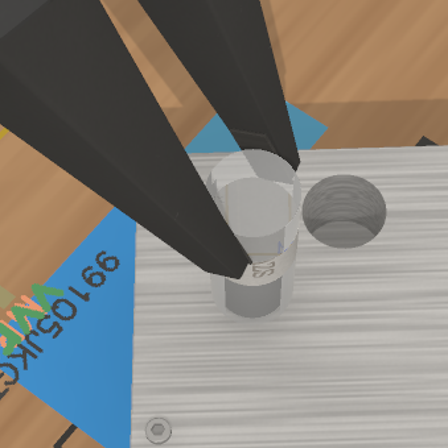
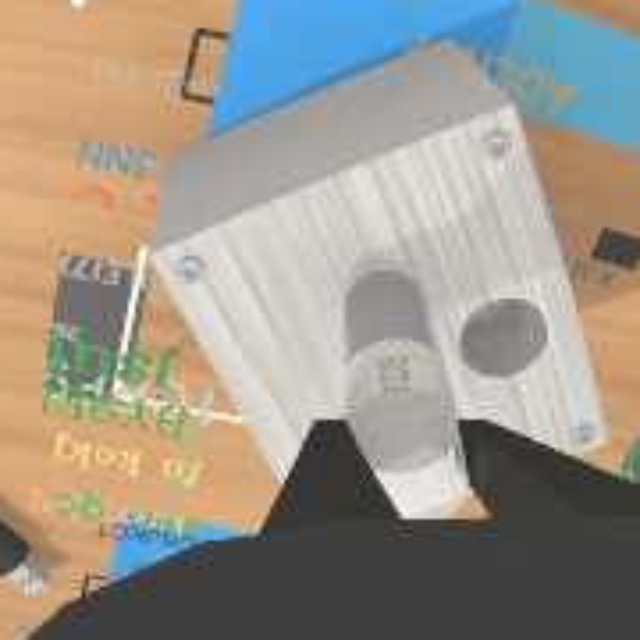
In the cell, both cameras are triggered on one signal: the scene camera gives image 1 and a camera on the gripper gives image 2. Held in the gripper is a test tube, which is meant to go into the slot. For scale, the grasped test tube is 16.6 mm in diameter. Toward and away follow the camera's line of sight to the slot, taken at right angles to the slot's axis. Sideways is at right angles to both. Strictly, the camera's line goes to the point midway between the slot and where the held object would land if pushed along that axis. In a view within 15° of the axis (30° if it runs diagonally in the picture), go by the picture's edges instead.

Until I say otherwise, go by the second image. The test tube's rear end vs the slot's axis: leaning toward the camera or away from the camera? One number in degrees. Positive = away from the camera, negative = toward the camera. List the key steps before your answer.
Tip at [383, 298]
30 mm back along its center line: [398, 407]
If it were straight, that would be at [412, 395]
The difference has a component of 6.6 px away from the camera
At about 5.31 px/mm, that's 6.6 / 5.31 = 1.2 mm
Its rear end leans asin(1.2 / 30) = 2° that way, so its tip points toward the camera
Answer: 2
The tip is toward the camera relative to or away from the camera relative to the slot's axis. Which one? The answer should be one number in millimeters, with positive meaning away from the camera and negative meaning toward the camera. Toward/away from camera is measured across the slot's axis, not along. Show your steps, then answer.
The second image: tip at [383, 298], slot at [504, 339]
The first image: tip at [252, 288], slot at [344, 211]
Let g be the gap along the axis, d the offset away from the second image's camera, and s the offset to the right in the second image
s ≈ -18.0 mm
In the second image it looks -15.7 mm out along the axis: 0.58 g + 0.81 d + 0.07 s = -15.7
In the first image it looks -18.0 mm across the axis (right is positive): 1.0 d - 0.09 s = -18.0
Solving: g = 2.5 mm, d = -19.6 mm
Answer: -19.6
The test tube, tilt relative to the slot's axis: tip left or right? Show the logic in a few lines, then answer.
Tip at [383, 298]
30 mm back along its center line: [398, 407]
If it were straight, that would be at [412, 395]
The difference has a component of 16.9 px left
At about 6.57 px/mm, that's 16.9 / 6.57 = 2.6 mm
Its rear end leans asin(2.6 / 30) = 5° that way, so its tip points right
Answer: Right
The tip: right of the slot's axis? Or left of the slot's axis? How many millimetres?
Left, 18.0 mm
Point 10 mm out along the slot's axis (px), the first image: [344, 187]
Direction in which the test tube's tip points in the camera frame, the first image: [-0.02, 0.38, 0.92]
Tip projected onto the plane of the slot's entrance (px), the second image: [381, 291]
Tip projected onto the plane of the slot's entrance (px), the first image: [252, 293]
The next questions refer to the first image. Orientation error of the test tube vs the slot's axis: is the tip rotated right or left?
Left
